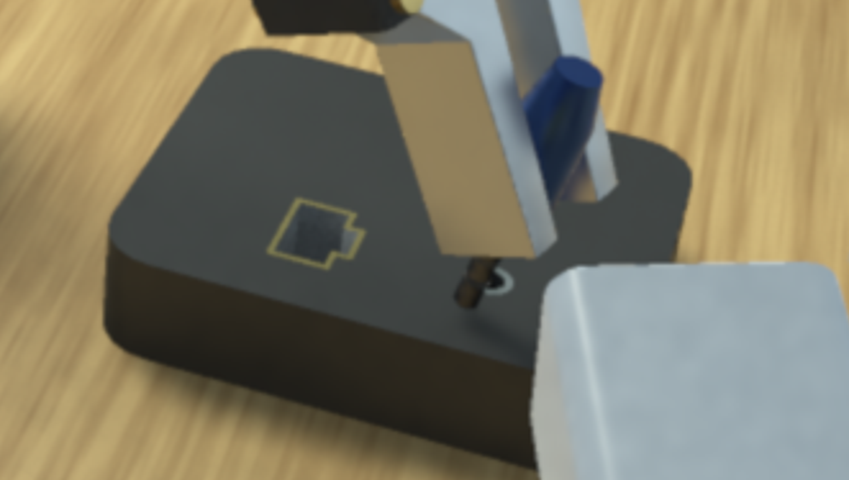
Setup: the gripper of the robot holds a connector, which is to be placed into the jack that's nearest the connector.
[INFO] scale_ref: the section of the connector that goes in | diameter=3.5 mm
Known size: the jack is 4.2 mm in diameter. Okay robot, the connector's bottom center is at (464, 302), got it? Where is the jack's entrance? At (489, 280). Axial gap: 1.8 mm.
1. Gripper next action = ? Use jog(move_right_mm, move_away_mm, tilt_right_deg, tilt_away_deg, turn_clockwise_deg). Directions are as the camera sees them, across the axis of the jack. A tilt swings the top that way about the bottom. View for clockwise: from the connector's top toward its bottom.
jog(2.7, 8.1, -13, 0, 0)
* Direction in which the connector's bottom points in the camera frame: [-0.30, 0.78, 0.56]
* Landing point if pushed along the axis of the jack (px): (462, 313)
